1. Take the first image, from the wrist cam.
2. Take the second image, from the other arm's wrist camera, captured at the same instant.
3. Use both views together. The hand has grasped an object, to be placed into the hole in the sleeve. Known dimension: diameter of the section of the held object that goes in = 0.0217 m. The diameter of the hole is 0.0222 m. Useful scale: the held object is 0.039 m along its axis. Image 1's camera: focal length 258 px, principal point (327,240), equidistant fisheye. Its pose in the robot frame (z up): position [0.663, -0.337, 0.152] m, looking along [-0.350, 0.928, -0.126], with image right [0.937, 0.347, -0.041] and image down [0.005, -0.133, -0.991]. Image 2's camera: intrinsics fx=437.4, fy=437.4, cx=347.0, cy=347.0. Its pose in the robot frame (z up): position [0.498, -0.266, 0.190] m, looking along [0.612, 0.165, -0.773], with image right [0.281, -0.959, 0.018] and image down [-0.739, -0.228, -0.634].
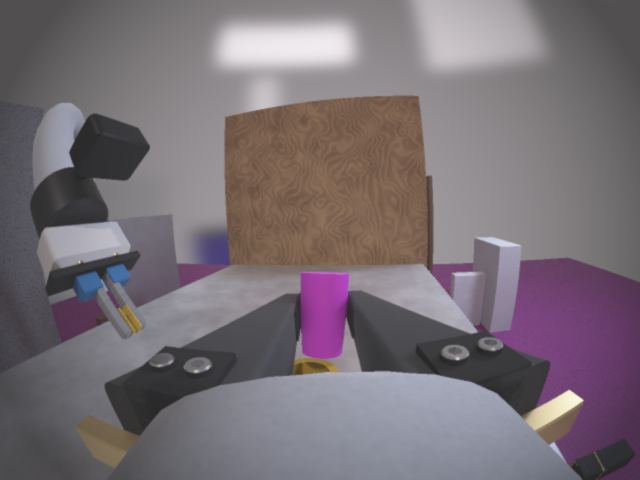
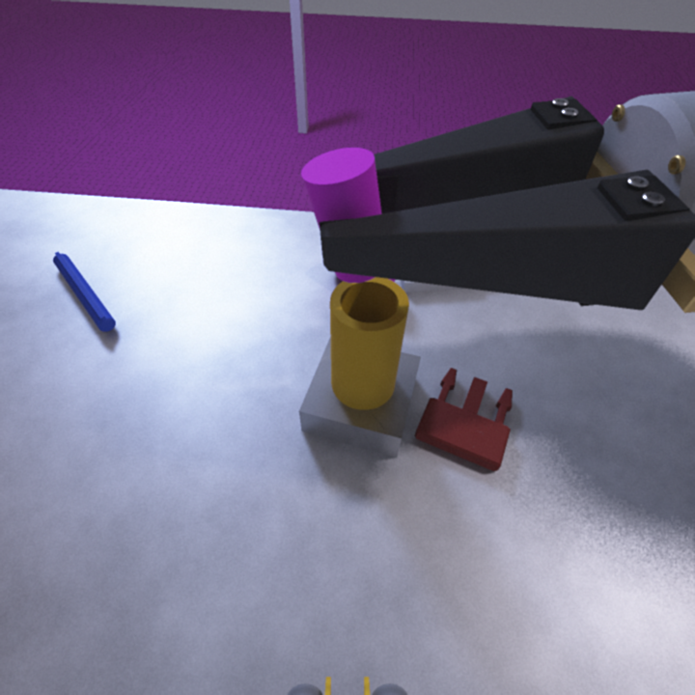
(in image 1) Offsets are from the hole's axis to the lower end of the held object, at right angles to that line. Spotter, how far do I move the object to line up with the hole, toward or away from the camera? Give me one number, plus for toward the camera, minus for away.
+2.6 mm

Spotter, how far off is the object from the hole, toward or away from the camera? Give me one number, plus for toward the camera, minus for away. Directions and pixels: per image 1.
-2.6 mm

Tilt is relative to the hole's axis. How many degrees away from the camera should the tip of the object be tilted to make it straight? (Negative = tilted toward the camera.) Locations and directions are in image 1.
12°

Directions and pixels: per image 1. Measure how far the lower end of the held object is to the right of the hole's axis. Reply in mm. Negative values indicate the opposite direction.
7.8

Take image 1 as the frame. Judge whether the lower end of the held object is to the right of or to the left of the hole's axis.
right
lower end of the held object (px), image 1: (322,351)
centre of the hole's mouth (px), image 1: (307,373)
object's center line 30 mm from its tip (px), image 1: (324,291)
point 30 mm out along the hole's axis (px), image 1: (303,320)
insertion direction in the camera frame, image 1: [0.04, 0.99, 0.13]
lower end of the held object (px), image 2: (360,265)
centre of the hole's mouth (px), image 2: (369,301)
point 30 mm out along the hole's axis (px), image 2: (374,235)
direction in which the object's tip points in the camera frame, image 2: [0.20, 0.67, 0.72]
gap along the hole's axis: 11.1 mm
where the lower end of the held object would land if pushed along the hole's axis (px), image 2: (359,288)
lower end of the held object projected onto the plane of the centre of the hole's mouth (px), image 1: (323,369)

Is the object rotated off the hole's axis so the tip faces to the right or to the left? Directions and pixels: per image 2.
right

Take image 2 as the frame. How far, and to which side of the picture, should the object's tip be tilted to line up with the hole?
13° to the left
